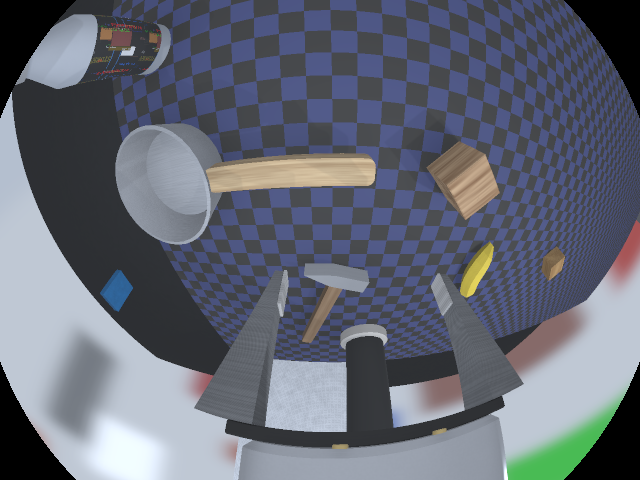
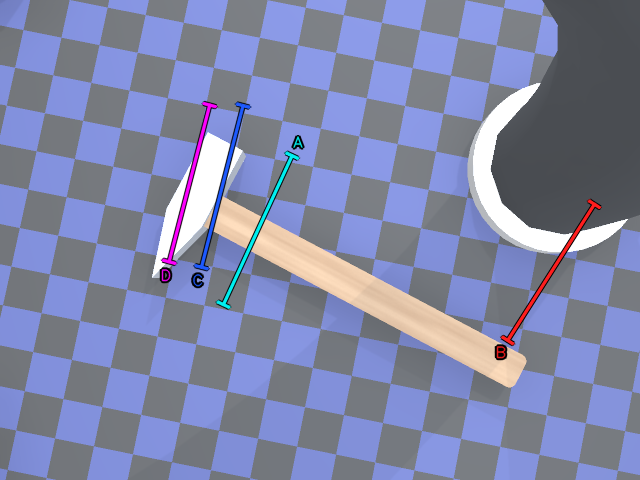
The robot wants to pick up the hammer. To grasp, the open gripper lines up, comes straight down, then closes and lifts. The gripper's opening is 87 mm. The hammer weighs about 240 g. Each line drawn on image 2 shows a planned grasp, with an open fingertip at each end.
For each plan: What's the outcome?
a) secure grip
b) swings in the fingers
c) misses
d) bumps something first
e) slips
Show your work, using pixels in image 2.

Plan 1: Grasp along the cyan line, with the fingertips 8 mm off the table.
Open fingertips: (223, 304) and (292, 155)
Way in: clear.
The fingers overlap it by 7 mm from their tips.
Width at the pads: 18 mm
Once gripped, the pads press on it head-on.
Weight: about 240 g
Center of mass: (220, 210), 22 mm horizontally from the middle of where it's gripped
The pads can hold that.
Answer: a
